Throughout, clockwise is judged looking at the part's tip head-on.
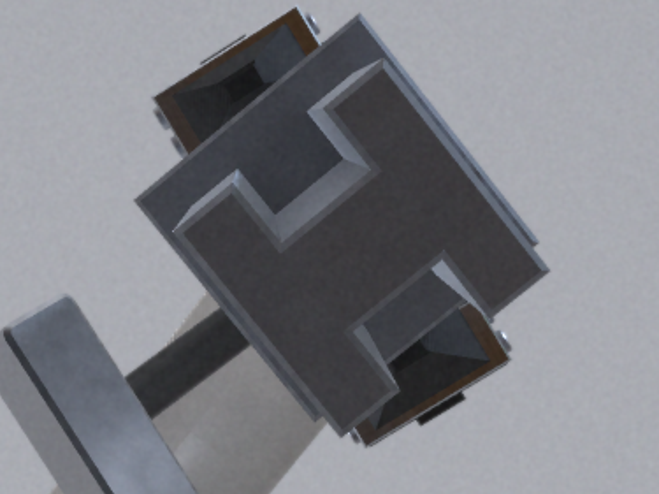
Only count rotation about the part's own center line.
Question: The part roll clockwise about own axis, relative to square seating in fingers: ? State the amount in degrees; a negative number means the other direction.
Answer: -7
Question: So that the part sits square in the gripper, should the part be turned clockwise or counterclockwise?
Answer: clockwise
